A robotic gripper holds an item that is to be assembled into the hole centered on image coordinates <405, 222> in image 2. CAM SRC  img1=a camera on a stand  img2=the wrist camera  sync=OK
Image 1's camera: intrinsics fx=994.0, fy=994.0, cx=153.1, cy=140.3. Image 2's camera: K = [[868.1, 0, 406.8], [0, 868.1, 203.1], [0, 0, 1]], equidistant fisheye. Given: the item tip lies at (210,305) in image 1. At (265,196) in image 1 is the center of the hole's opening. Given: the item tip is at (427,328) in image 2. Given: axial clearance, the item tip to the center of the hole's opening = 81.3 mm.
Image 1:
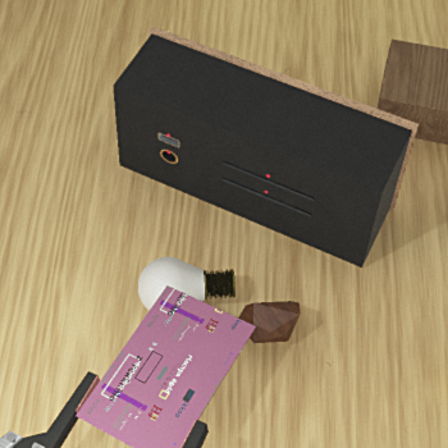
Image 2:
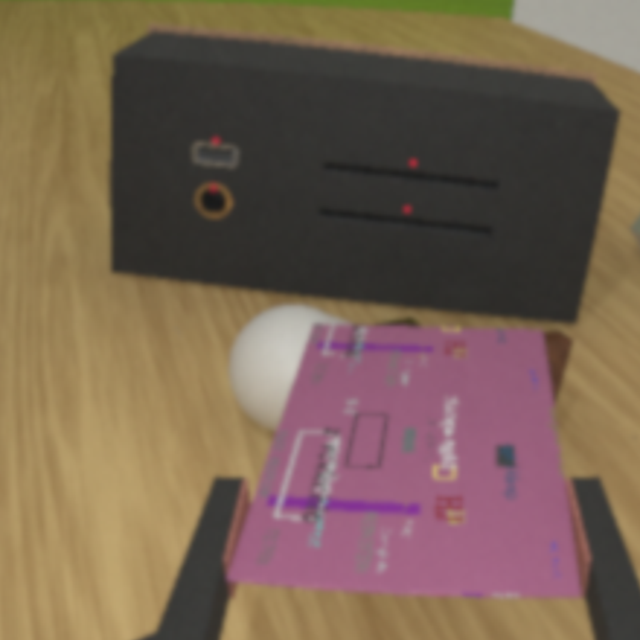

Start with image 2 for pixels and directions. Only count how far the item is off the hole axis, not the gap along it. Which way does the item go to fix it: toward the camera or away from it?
Away from the camera, 5.3 mm.
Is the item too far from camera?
No
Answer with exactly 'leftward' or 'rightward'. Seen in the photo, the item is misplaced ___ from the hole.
rightward
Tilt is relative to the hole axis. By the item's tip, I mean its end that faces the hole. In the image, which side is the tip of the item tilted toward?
Right
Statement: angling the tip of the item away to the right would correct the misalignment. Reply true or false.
false
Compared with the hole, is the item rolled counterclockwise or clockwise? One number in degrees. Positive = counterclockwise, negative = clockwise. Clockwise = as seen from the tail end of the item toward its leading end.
6.8
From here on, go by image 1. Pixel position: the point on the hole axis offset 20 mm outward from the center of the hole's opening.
(251,222)
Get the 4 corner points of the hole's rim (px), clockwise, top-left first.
(222,177), (310,213), (310,215), (222,179)
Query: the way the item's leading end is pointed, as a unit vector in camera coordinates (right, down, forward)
[0.53, -0.67, 0.51]
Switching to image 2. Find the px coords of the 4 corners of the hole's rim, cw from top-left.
(321,209), (490,228), (489,234), (320,216)
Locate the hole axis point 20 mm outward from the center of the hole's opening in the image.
(405,246)
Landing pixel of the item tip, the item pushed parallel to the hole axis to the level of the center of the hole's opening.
(421,206)
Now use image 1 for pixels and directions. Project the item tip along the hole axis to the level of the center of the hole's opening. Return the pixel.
(273,193)
